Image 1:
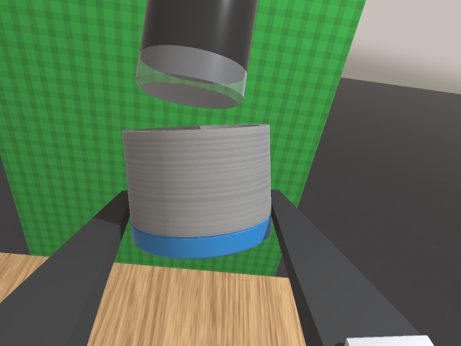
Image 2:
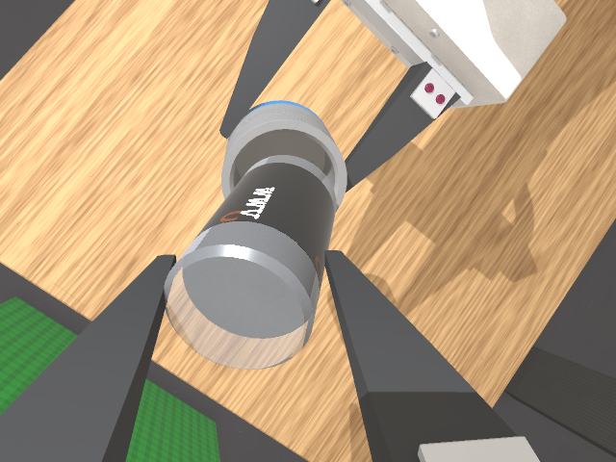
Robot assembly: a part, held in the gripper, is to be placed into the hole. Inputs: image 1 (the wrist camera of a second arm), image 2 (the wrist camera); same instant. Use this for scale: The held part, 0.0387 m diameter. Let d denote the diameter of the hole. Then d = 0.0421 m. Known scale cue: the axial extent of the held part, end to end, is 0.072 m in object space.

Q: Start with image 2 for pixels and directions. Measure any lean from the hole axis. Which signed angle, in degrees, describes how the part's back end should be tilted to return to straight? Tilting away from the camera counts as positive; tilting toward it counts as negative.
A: +2°

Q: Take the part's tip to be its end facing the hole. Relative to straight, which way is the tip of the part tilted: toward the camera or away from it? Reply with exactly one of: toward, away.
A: away

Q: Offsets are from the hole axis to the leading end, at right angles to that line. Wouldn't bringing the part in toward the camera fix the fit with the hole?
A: Yes

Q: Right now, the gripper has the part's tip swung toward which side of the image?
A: Right
